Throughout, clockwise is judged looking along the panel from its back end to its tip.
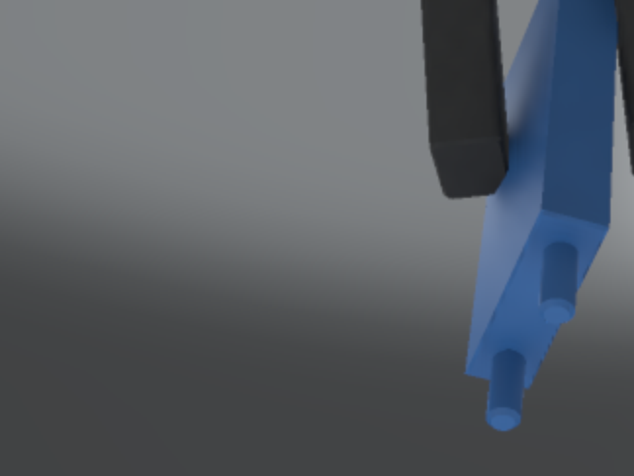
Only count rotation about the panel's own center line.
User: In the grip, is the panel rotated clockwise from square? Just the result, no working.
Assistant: no
